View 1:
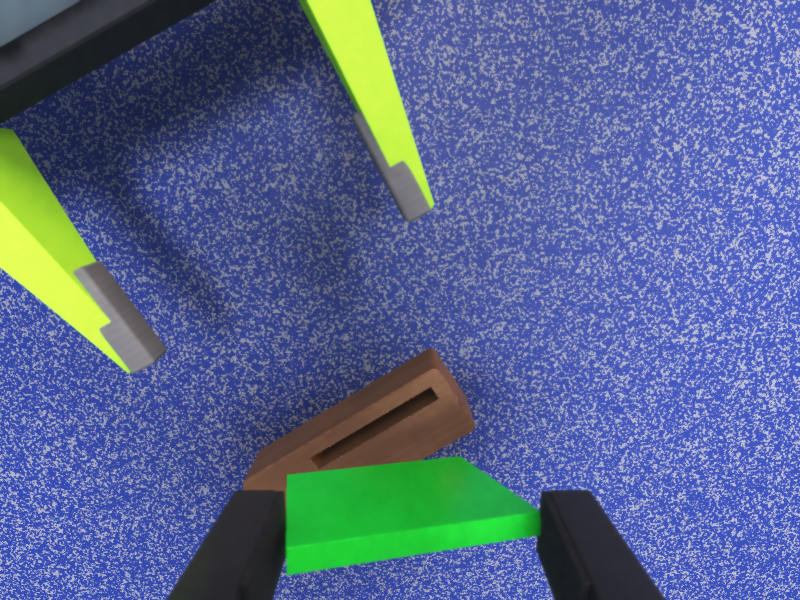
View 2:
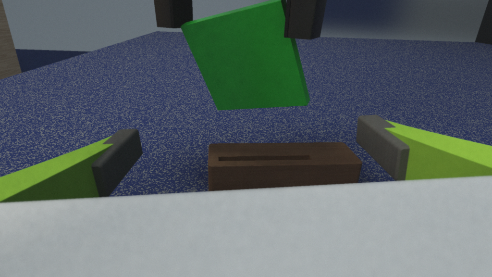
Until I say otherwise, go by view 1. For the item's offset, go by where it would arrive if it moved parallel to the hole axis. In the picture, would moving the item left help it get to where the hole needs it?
Yes
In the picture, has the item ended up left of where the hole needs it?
No
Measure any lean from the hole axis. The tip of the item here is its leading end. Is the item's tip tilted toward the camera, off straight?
No.
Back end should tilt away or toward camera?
away
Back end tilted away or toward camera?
toward
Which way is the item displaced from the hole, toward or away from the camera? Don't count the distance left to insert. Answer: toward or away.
toward
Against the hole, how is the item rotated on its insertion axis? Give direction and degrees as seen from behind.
Clockwise 33°
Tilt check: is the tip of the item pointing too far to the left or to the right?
left
